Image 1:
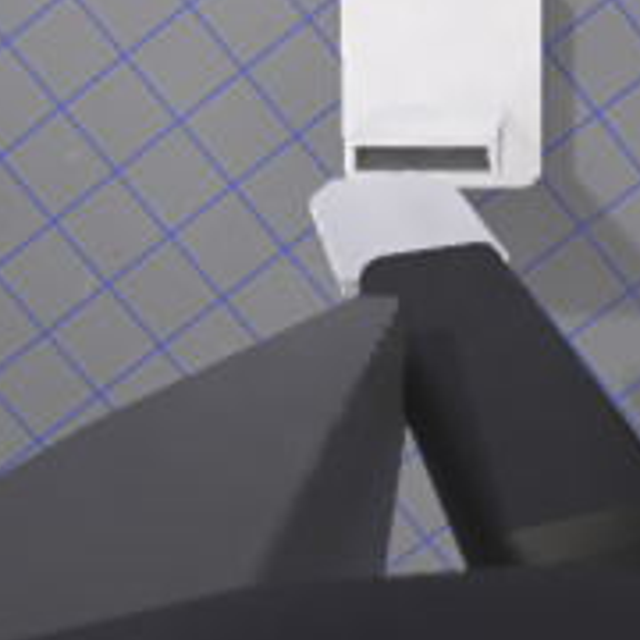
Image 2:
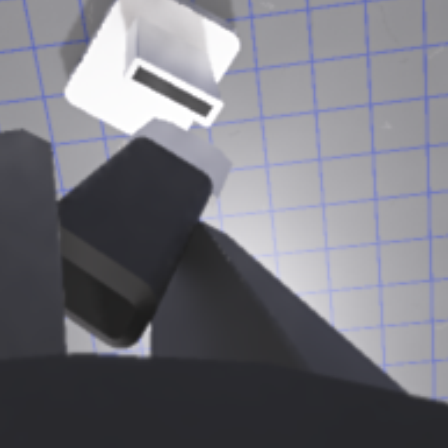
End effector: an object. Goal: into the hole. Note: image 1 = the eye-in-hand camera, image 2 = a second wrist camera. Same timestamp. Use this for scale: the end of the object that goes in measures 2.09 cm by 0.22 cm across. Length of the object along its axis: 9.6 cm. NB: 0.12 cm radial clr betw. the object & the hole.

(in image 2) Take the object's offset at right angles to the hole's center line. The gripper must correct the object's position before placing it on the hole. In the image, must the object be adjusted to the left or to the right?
To the left
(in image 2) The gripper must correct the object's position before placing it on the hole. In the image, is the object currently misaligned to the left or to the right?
To the right
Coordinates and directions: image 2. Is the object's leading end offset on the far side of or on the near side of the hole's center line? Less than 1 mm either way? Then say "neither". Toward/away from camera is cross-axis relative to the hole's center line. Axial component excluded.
far side
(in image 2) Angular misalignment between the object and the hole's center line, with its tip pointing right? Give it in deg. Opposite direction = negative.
+10
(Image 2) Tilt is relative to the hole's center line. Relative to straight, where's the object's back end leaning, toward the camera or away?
It's leaning toward the camera.
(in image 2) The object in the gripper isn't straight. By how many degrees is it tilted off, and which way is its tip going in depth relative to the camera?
17°, tip away from the camera
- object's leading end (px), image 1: [372, 178]
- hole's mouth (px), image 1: [422, 159]
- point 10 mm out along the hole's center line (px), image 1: [416, 171]
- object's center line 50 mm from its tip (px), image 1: [453, 319]
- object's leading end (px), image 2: [195, 137]
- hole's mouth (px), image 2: [172, 92]
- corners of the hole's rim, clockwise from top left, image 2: [138, 64], [215, 105], [206, 119], [129, 78]
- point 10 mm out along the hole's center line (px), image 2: [174, 107]
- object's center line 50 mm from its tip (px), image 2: [154, 189]
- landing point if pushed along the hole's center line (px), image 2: [190, 104]
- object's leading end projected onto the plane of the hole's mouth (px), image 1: [387, 155]
